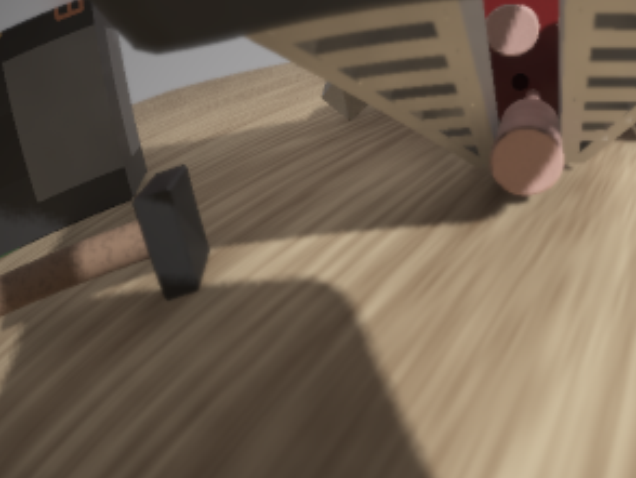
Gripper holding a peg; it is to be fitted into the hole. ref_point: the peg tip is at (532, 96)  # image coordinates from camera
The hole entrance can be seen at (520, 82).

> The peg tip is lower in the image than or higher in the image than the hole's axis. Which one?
Lower

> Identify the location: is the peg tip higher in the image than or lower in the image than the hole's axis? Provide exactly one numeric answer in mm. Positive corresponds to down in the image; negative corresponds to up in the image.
+3.2

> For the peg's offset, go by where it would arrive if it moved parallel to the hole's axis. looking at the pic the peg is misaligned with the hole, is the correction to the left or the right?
to the left

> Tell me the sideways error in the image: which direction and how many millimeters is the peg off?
Right, 3.6 mm
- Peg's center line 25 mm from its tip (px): (531, 112)
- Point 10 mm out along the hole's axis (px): (518, 86)

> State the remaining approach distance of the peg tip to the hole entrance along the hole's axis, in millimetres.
Unclear when looking along the axis: about 0 to 12 mm. A look from the side would settle it.
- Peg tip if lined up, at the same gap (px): (519, 85)
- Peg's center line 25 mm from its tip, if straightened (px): (531, 112)
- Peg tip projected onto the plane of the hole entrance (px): (533, 92)
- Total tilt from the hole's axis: 0°
